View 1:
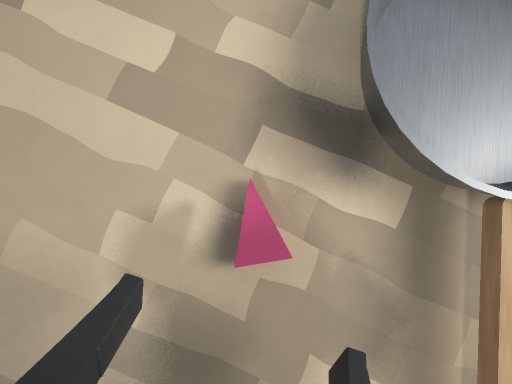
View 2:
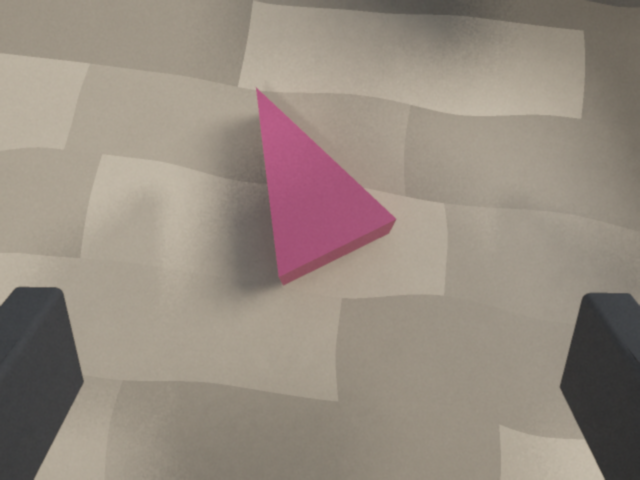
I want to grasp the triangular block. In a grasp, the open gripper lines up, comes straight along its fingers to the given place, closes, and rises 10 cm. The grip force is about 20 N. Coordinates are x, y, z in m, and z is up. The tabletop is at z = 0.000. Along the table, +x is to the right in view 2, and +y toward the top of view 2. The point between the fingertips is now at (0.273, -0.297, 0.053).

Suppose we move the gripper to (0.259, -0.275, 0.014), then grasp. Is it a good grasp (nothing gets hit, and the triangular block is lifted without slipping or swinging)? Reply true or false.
false

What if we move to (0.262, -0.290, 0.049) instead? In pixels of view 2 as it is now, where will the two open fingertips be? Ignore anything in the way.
(21, 298) and (489, 303)
